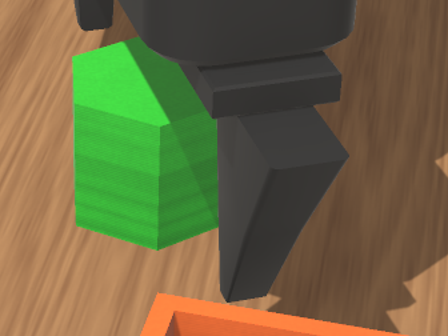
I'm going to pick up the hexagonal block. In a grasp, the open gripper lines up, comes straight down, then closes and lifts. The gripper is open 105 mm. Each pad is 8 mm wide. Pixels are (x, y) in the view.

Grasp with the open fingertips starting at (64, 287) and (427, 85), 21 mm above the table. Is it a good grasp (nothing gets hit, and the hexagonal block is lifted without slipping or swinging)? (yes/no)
no
